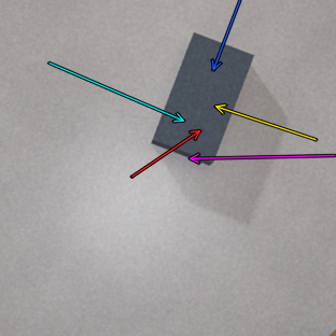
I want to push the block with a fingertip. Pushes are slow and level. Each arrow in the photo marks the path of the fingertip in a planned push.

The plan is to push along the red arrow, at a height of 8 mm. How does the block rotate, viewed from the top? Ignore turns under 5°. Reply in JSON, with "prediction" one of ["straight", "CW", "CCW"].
{"prediction": "CCW"}
